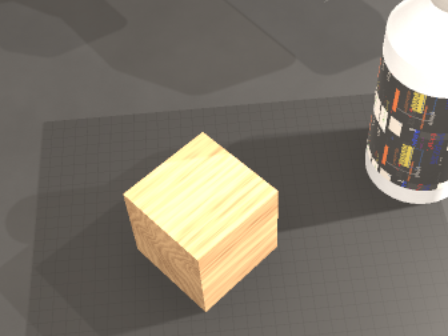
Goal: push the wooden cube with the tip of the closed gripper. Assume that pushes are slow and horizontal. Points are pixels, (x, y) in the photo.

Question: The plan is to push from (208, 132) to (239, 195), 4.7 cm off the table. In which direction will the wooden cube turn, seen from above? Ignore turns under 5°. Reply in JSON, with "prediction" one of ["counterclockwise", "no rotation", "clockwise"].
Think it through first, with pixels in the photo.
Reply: In the photo, it goes mostly down.
The center of mass is at (204, 221). Projected to the push's height, it's at (202, 206).
The push's line passes right of the center of mass.
Pushing down, right of the center of mass, turns it clockwise.
Answer: {"prediction": "clockwise"}
